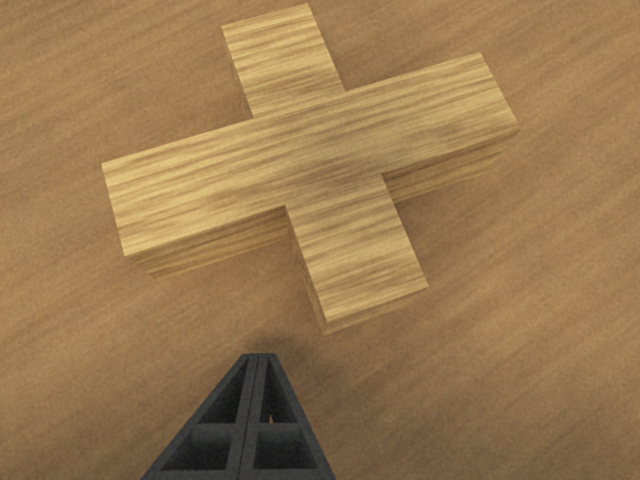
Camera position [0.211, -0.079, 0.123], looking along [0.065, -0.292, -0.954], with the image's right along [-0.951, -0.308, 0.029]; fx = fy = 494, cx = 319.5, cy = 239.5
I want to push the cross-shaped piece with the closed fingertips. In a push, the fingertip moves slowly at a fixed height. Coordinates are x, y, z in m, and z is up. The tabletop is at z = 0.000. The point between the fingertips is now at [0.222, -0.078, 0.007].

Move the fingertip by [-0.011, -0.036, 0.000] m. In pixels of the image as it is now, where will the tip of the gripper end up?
[354, 249]

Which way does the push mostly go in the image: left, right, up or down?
up

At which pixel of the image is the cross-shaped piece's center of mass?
[315, 168]

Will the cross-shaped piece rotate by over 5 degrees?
Yes.
